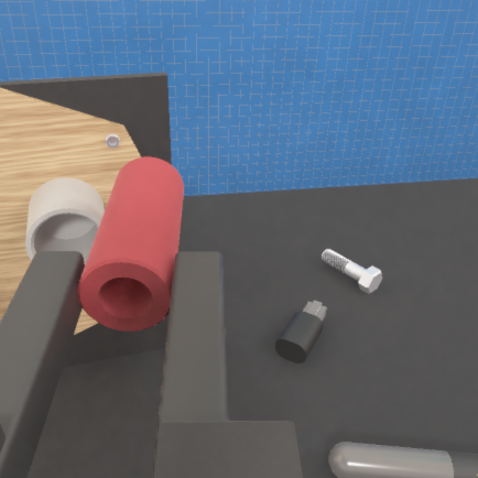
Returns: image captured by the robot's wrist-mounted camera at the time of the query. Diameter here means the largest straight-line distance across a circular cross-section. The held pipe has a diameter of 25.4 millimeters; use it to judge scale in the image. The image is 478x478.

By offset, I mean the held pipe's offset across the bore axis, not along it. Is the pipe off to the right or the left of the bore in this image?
The right
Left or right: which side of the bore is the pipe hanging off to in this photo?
right
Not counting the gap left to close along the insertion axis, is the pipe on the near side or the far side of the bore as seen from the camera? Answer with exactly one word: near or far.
near
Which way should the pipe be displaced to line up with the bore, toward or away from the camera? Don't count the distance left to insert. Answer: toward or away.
away
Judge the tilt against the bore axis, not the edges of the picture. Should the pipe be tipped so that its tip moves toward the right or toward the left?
Its tip should move toward the left.
